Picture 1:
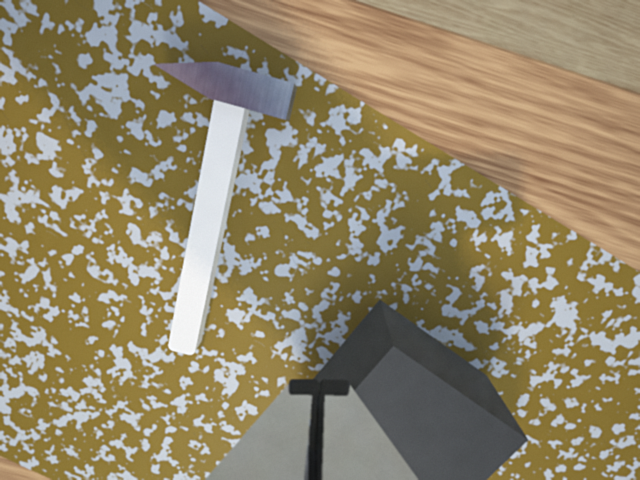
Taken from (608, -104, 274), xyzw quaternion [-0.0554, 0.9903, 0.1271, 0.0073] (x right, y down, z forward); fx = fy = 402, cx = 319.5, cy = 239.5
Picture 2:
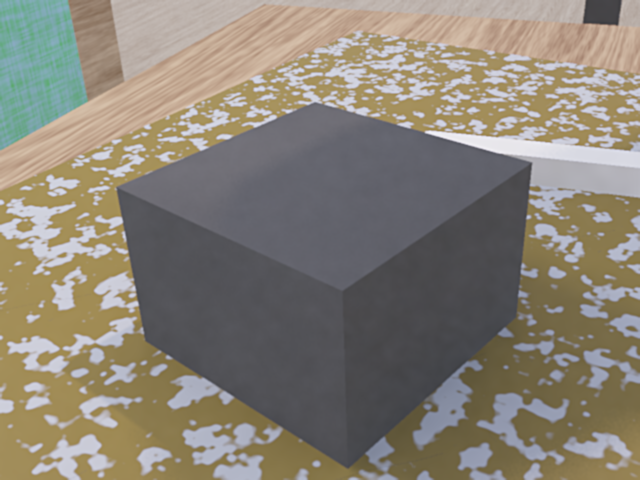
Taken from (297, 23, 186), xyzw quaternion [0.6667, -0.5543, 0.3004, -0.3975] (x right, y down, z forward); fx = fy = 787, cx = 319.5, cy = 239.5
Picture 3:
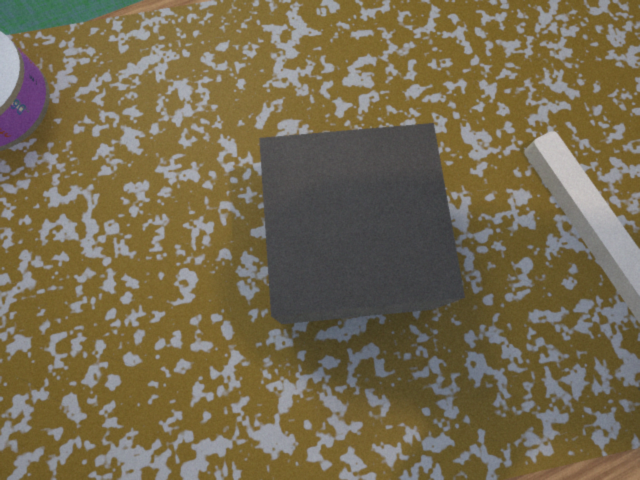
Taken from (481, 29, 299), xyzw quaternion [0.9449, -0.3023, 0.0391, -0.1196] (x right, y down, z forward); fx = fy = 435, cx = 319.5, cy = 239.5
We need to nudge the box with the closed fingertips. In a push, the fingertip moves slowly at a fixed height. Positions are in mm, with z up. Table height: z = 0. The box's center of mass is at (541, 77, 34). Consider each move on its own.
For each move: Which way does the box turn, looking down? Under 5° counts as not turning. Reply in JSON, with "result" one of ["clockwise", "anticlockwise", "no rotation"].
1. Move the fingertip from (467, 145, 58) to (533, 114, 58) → {"result": "clockwise"}
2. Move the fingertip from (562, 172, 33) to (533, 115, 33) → {"result": "anticlockwise"}
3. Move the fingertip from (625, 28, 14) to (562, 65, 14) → {"result": "no rotation"}
